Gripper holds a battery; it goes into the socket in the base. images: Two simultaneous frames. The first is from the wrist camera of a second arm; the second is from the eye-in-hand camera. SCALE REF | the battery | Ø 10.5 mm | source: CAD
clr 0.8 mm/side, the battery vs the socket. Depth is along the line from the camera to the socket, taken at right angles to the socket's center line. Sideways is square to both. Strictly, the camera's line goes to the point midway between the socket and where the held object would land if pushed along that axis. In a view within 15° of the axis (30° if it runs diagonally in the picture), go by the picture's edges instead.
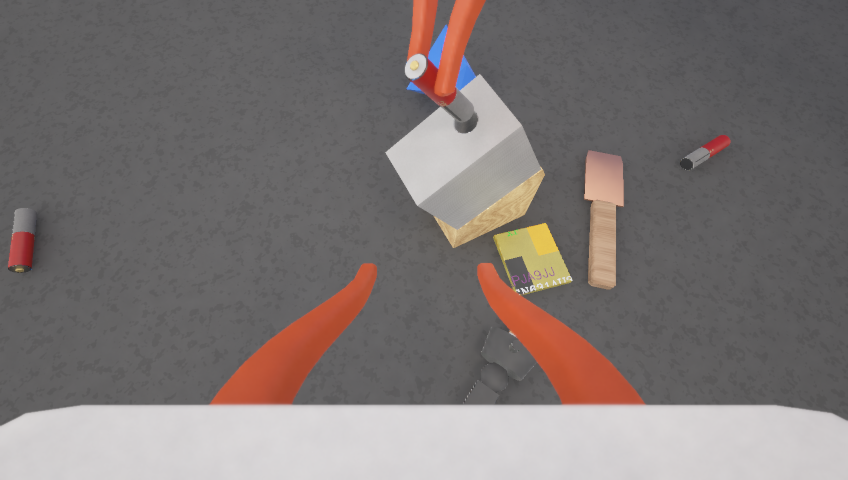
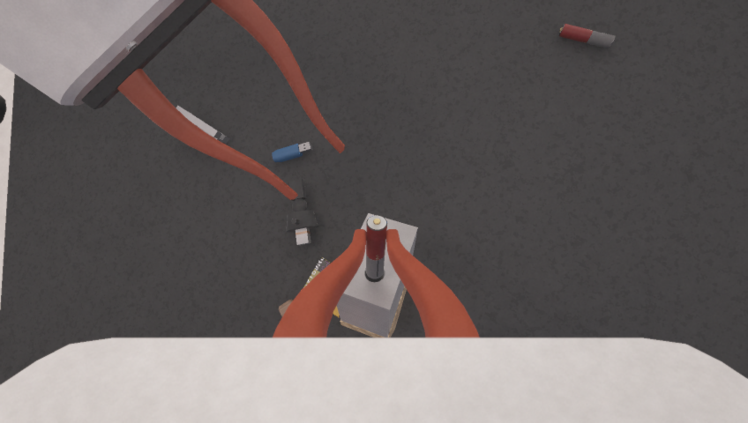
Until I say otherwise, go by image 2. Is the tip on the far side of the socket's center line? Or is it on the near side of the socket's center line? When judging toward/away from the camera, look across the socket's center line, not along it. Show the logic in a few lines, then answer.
Image 2: tip at [374, 271], socket at [374, 272]
Image 1: tip at [464, 111], socket at [465, 121]
Let g be the gap along the axis, d the offset away from image 2's camera, and s the offset to the right in image 2
s ≈ 0.1 mm
In image 2 it looks 0.7 mm out along the axis: 0.44 g + 0.9 d = 0.7
In image 1 it looks 4.0 mm out along the axis: 0.55 g - 0.32 d + 0.77 s = 4.0
Solving: g = 5.9 mm, d = -2.1 mm
Final answer: near side
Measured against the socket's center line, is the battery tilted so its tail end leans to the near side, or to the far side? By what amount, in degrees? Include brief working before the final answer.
Tip at [374, 271]
30 mm back along its center line: [376, 240]
If it were straight, that would be at [374, 245]
The difference has a component of 5.5 px to the far side
At about 1.62 px/mm, that's 5.5 / 1.62 = 3.4 mm
Its tail end leans asin(3.4 / 30) = 7° that way, so its tip points to the near side
Final answer: far side, 7°
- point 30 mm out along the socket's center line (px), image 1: [442, 88]
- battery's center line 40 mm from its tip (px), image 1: [420, 71]
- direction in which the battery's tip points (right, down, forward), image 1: [0.51, 0.11, 0.86]
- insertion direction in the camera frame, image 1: [0.42, 0.19, 0.89]
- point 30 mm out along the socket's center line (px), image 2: [374, 247]
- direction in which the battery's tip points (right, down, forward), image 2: [-0.02, 0.70, 0.71]
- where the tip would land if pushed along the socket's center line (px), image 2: [374, 276]
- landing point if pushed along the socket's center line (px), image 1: [468, 117]
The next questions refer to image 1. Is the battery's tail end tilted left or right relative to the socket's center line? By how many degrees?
left, 7°
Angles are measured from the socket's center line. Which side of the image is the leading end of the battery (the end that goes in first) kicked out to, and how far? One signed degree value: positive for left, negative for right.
-7°
